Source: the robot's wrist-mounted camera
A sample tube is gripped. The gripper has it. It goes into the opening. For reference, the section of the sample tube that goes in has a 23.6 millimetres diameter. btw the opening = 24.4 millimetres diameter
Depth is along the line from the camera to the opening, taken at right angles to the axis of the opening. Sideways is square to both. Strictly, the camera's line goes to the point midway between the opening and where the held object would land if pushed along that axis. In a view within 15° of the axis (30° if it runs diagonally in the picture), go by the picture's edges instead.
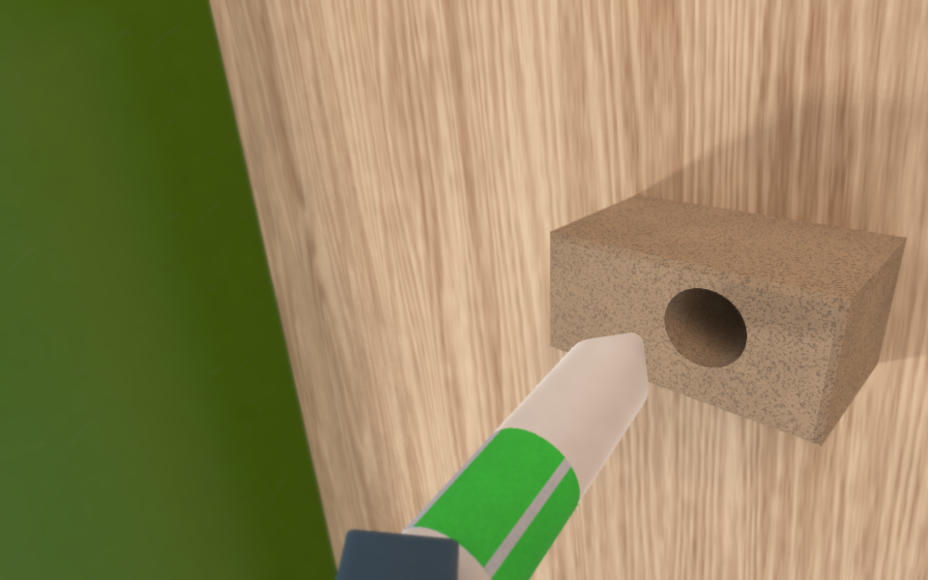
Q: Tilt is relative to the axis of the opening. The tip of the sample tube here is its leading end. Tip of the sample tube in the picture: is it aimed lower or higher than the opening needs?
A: higher
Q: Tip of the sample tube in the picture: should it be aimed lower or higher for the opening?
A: lower
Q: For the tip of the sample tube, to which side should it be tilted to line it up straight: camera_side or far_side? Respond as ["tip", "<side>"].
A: ["tip", "camera_side"]
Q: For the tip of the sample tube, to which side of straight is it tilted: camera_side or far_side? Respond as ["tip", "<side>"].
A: ["tip", "far_side"]
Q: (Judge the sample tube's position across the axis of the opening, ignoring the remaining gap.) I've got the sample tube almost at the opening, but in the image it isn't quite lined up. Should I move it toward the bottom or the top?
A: bottom
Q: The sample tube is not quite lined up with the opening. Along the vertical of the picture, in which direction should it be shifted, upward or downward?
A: Downward
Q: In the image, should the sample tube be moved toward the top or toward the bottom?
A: Bottom
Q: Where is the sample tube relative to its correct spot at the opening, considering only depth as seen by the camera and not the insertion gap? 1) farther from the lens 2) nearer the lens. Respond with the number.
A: 1
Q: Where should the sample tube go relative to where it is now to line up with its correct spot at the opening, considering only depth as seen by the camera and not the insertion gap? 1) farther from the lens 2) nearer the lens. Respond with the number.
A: 2
